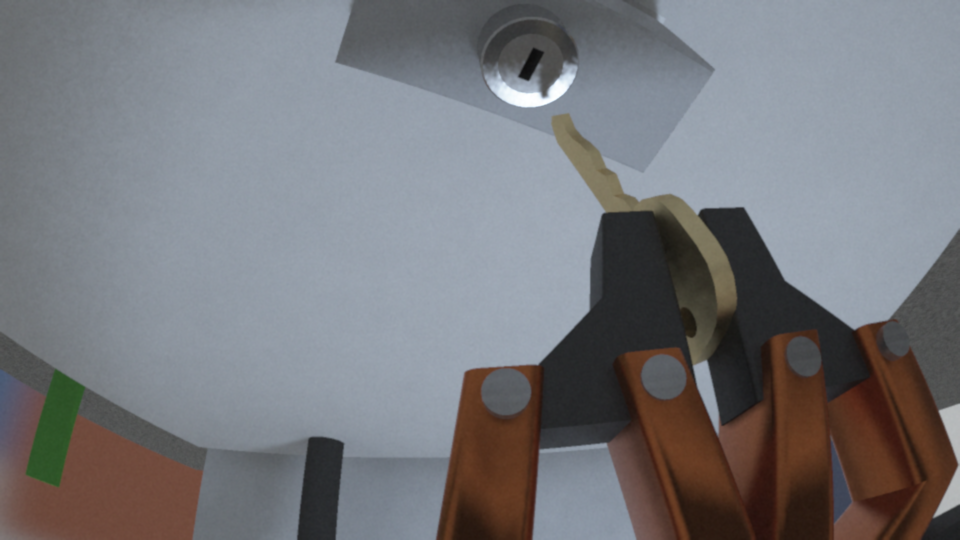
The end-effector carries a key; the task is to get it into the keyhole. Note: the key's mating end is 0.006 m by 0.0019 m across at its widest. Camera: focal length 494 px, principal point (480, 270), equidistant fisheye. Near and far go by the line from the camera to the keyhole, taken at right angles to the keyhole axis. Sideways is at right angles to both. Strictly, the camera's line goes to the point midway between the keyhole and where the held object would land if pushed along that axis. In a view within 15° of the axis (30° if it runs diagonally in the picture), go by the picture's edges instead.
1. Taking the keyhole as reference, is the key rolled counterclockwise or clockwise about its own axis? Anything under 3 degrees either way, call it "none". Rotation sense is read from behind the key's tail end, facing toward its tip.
Counterclockwise
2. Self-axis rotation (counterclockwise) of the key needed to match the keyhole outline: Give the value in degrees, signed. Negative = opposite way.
-27
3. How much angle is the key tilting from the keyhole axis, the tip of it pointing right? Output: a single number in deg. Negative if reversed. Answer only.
-10
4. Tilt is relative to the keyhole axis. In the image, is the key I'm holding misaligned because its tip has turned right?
No
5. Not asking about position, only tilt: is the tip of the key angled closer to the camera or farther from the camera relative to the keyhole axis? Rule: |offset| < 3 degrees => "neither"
Closer
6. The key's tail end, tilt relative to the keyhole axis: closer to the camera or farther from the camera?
Farther
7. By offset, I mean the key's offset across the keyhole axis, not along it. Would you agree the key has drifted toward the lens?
No
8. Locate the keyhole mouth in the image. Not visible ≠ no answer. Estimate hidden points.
(530, 64)
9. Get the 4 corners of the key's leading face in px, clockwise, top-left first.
(551, 115), (561, 114), (560, 122), (551, 124)
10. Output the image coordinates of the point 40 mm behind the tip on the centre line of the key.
(676, 287)
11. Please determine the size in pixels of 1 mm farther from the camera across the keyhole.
5.0
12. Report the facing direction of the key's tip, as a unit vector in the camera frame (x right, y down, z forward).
[-0.29, -0.73, 0.62]
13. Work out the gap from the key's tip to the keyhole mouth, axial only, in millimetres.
6.8 mm
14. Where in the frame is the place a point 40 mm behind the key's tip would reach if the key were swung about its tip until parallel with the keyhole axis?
(617, 280)
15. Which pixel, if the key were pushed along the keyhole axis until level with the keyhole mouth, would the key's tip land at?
(549, 103)
